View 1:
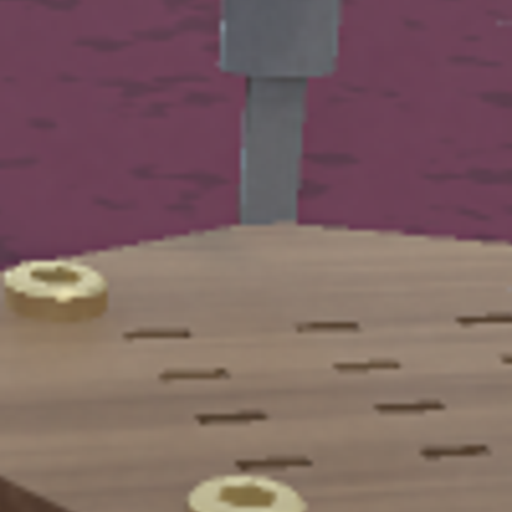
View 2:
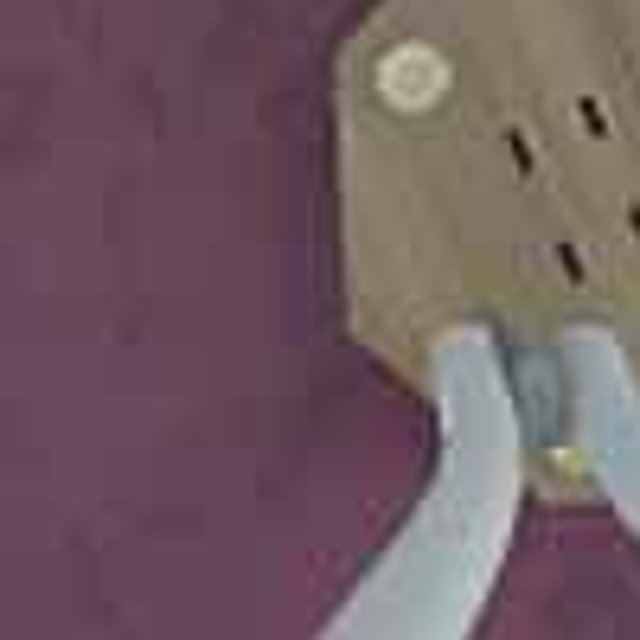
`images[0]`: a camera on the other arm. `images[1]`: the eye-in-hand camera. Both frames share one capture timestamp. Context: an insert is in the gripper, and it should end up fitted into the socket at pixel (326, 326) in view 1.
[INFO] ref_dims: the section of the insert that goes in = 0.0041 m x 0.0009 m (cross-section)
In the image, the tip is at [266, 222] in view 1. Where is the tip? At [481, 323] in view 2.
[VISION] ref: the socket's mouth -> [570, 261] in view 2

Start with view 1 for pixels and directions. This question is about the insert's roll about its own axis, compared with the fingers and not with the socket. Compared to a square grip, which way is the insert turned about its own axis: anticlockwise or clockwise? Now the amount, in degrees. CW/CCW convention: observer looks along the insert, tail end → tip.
Can't tell exactly from this view: somewhere between 4 degrees anticlockwise and 41 degrees anticlockwise. I'd look again from closer, or from another side.

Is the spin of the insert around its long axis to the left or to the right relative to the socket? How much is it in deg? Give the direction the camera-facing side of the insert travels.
Unclear from this view: somewhere between 30 degrees left and 7 degrees right. A closer look or another angle would help.

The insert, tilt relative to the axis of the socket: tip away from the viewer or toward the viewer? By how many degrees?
3 degrees away

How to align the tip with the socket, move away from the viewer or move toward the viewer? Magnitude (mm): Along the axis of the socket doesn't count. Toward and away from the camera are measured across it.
10 mm toward

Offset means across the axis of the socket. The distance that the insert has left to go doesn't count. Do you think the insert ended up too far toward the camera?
No
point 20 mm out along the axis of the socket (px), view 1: [345, 45]
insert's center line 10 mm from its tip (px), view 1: [276, 87]
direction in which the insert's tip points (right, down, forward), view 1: [-0.16, 0.87, 0.48]
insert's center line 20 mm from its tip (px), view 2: [518, 369]
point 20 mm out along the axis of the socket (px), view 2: [607, 303]
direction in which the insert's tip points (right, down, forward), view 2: [-0.04, -0.20, 0.98]
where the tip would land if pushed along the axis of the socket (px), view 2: [476, 314]
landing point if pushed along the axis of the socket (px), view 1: [263, 276]

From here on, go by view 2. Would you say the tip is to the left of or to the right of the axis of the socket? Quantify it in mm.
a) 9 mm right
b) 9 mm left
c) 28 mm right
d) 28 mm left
b

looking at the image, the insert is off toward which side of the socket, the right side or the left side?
the left side
